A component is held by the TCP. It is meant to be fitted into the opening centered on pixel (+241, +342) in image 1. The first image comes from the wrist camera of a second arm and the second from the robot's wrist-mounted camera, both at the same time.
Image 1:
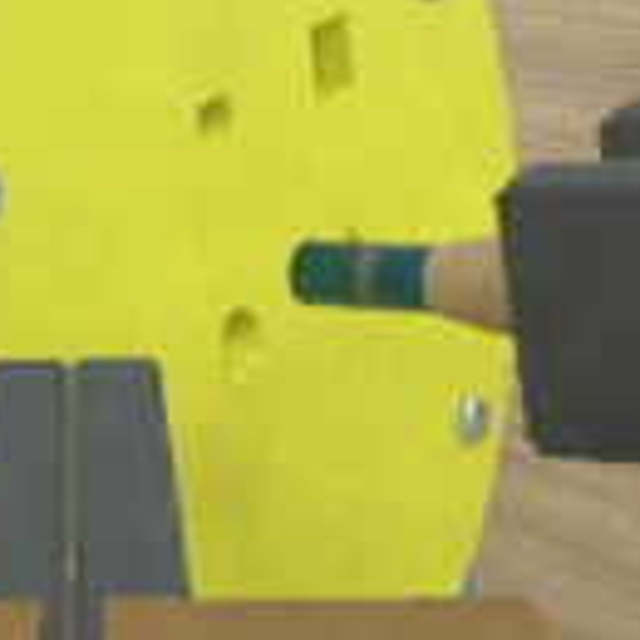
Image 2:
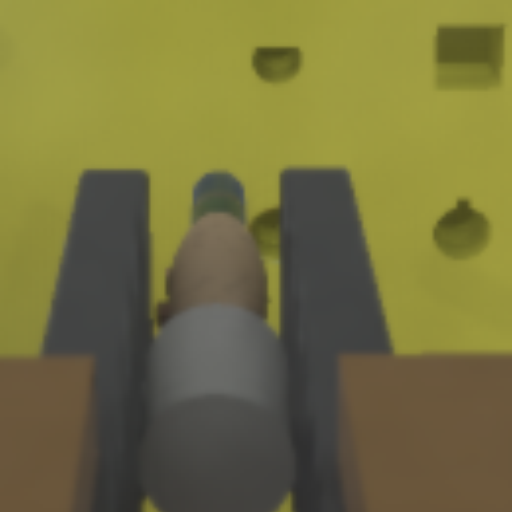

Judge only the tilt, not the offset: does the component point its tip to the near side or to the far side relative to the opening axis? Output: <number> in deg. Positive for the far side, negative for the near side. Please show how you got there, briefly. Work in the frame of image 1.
Tip at [304, 272]
10 mm back along its center line: [446, 280]
If it were straight, that would be at [447, 282]
The difference has a component of 1.1 px to the near side
At about 7.49 px/mm, that's 1.1 / 7.49 = 0.1 mm
Its rear end leans asin(0.1 / 10) = 1° that way, so its tip points to the far side
So: 1
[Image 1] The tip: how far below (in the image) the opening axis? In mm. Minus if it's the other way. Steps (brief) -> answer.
Tip at [304, 272], opening at [241, 342]
Gap along the axis ≈ 8.8 mm
Pushed straight in, it lands at [188, 264]
Its miss has a component of 73.6 px toward the top of the picture
Scale that way ≈ 14.78 px/mm
Offset = 73.6 / 14.78 = 5.0 mm
So: -5.0
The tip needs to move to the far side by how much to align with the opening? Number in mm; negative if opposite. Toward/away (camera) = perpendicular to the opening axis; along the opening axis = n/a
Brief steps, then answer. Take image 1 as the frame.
Image 1: tip at [304, 272], opening at [241, 342]
Image 2: tip at [218, 194], opening at [276, 235]
Let g be the gap along the axis, d the offset away from image 1's camera, and s the offset downward in image 1
s ≈ -5.0 mm
In image 1 it looks 3.6 mm out along the axis: 0.85 g + 0.52 d + 0.01 s = 3.6
In image 2 it looks -4.4 mm across the axis (right is positive): 0.89 d - 0.45 s = -4.4
Solving: g = 8.9 mm, d = -7.5 mm
So: 7.5
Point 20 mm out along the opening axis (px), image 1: [510, 367]
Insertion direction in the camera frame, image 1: [-0.78, -0.08, 0.62]
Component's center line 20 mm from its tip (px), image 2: [217, 293]
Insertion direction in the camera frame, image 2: [0.04, -0.35, 0.94]
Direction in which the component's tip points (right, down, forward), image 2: [0.05, -0.33, 0.94]
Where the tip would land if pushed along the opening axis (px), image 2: [218, 157]
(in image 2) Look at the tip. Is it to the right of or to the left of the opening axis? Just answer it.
Left
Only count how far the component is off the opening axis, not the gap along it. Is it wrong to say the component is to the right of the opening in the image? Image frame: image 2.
Yes
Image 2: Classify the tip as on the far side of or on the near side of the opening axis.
Near side
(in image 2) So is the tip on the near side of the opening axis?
Yes
